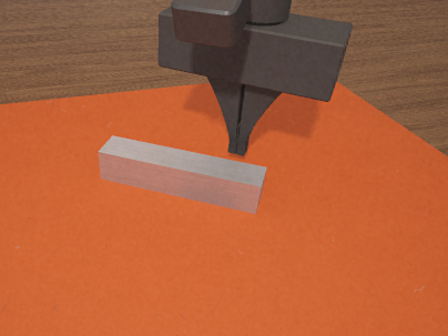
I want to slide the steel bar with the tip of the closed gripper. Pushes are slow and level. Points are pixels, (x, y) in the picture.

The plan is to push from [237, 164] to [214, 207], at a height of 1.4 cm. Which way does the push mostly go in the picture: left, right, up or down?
down

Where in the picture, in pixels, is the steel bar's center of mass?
[181, 173]

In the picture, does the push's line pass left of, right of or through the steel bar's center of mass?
Right of it

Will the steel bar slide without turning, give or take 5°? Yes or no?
No
